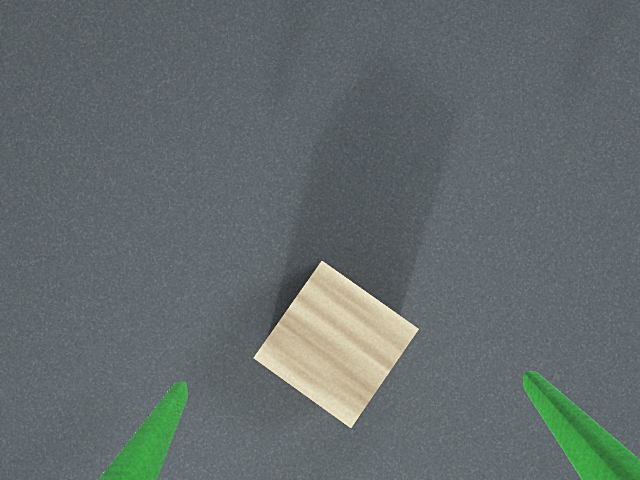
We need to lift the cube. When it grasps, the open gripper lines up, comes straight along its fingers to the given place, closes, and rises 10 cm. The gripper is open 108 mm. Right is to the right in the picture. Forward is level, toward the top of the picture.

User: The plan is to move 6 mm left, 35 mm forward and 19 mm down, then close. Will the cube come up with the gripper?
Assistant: No.

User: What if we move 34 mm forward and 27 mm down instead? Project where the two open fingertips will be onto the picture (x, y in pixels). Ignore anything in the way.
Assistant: (208, 280) and (491, 271)

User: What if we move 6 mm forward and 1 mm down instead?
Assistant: (188, 370) and (521, 359)
